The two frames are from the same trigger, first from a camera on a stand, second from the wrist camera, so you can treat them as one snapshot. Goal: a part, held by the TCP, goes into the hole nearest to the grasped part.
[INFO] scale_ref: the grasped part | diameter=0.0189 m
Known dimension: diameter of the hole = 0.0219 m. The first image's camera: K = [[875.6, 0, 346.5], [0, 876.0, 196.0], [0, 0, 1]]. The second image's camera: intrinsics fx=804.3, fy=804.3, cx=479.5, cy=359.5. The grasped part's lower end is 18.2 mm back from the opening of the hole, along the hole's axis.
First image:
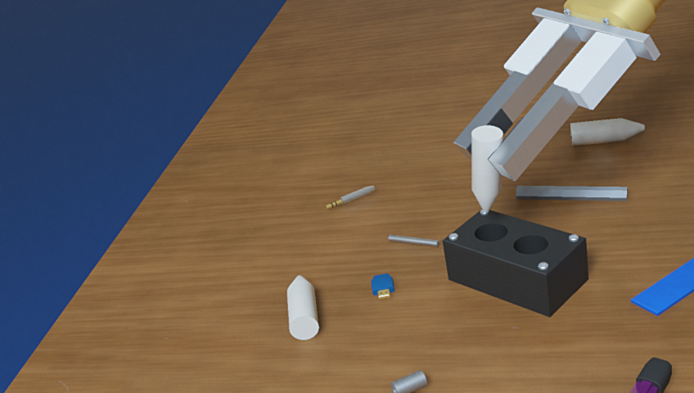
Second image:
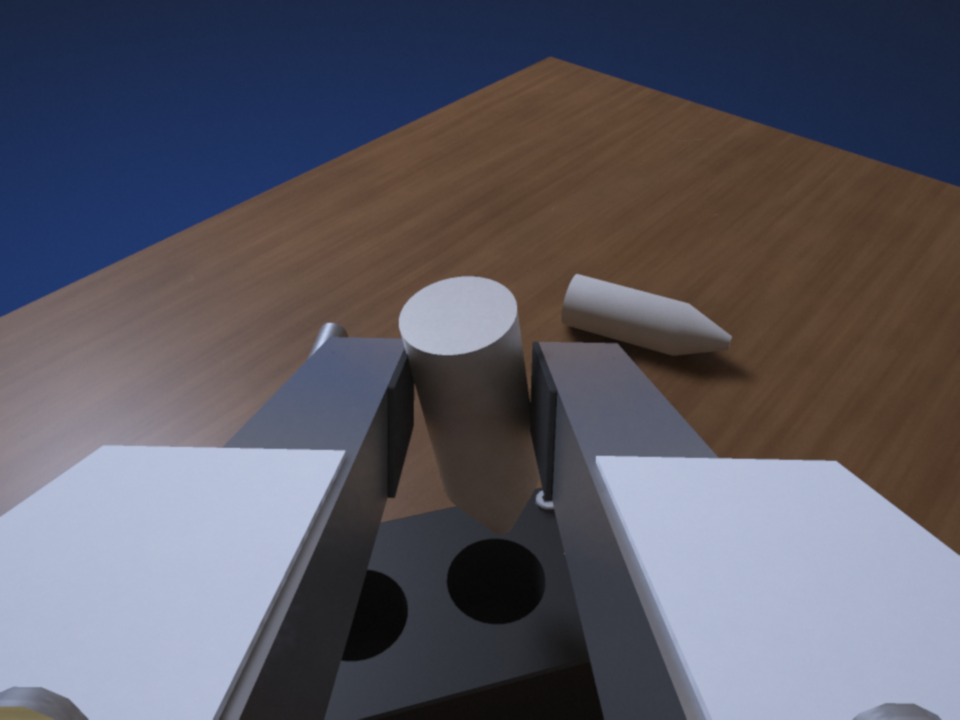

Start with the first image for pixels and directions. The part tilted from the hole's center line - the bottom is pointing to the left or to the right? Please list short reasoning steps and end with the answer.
Bottom at (486,209)
50 mm back along its center line: (487,144)
If it were straight, that would be at (477,141)
The difference has a component of 8.7 px to the right
At about 1.63 px/mm, that's 8.7 / 1.63 = 5.3 mm
Its rear end leans asin(5.3 / 50) = 6° that way, so its bottom points to the left
=> left
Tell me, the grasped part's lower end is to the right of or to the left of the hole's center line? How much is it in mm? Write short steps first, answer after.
Bottom at (486,209), hole at (491,232)
Gap along the axis ≈ 18.2 mm
Pushed straight in, it lands at (489,232)
Its miss has a component of 1.9 px to the left
Scale that way ≈ 1.53 px/mm
Offset = 1.9 / 1.53 = 1.2 mm
=> left, 1.2 mm
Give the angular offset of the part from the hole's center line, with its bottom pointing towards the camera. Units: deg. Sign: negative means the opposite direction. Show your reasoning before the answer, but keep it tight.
If it were straight, the part would be seen about 59° from end-on
It's seen about 53° from end-on
Its rear end leans 59 - 53 = 6° nearer to the camera, so its bottom points further from the camera
=> -6
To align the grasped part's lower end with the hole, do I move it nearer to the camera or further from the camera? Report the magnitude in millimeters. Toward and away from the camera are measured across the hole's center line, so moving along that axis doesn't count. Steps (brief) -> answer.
The first image: bottom at (486,209), hole at (491,232)
The second image: bottom at (501,525), hole at (496,579)
Let g be the gap along the axis, d the offset away from the first image's camera, and s the offset to the right in the first image
s ≈ -1.2 mm
In the first image it looks 15.3 mm out along the axis: 0.84 g + 0.54 d = 15.3
In the second image it looks 0.7 mm across the axis (right is positive): 0.85 d - 0.53 s = 0.7
Solving: g = 18.2 mm, d = 0.1 mm
=> nearer, 0.1 mm
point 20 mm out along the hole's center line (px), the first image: (487,206)
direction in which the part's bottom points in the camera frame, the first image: [0.08, 0.81, 0.58]
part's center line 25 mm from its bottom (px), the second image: (485,447)
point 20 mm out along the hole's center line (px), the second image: (498,524)
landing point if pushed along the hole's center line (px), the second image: (499,575)
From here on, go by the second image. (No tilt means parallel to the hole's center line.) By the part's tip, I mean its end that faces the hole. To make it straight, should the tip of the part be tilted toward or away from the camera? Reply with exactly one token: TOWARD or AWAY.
TOWARD
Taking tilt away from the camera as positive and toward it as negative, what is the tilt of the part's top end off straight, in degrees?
-2°
